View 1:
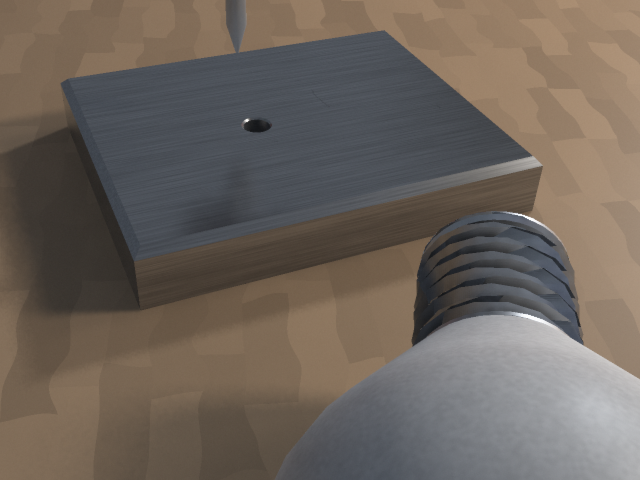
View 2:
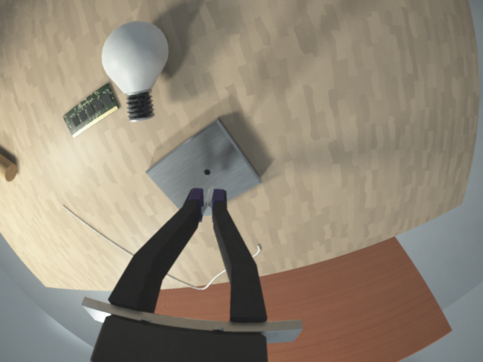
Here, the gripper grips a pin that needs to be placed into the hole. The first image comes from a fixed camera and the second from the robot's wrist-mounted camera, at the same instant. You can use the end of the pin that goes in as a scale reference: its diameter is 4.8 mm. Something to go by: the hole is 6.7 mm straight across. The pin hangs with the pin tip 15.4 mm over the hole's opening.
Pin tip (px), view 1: [237, 52]
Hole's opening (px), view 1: [256, 124]
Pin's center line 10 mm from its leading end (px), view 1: [236, 13]
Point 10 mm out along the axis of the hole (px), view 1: [256, 88]
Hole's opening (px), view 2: [207, 172]
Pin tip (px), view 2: [212, 185]
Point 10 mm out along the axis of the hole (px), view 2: [205, 177]
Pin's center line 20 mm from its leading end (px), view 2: [209, 196]
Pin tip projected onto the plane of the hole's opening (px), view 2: [213, 178]
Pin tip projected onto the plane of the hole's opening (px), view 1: [238, 108]

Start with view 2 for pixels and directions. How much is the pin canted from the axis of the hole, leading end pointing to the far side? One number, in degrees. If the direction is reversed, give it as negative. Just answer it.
0

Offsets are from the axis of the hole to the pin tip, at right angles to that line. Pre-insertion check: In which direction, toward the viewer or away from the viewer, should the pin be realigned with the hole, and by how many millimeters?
Toward the viewer, 4.9 mm

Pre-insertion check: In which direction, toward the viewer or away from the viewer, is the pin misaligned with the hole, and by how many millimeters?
Away from the viewer, 4.9 mm

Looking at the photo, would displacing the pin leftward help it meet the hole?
Yes

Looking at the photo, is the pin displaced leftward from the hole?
No

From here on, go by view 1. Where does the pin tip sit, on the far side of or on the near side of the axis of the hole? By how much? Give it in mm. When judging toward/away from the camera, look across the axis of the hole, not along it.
8.3 mm to the far side
